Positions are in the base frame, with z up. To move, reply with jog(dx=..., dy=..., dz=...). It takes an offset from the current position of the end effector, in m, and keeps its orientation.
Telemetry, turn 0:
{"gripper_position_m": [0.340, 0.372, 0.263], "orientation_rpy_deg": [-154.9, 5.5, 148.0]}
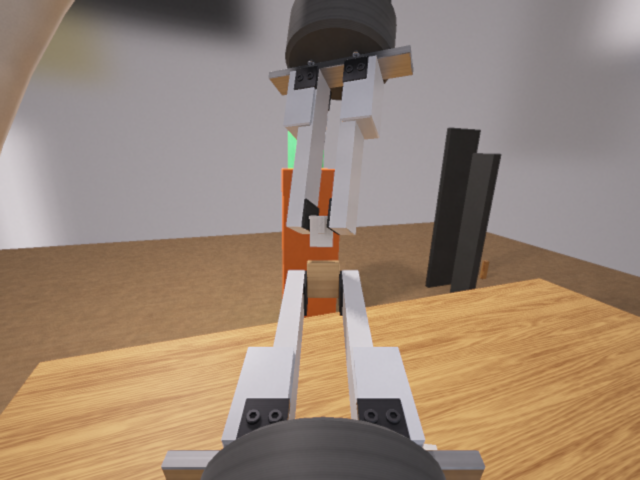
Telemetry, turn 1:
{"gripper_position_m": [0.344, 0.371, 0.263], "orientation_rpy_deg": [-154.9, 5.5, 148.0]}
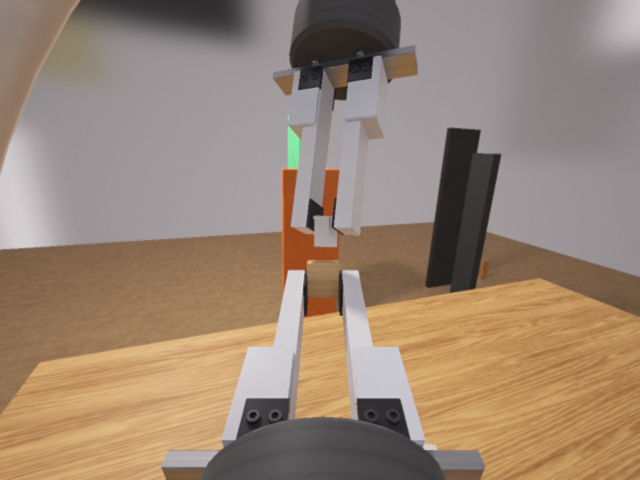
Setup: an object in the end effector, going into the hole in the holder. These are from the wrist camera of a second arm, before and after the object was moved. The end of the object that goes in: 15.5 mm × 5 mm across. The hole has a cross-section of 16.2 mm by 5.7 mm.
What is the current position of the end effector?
[0.344, 0.371, 0.263]
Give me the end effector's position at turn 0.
[0.340, 0.372, 0.263]
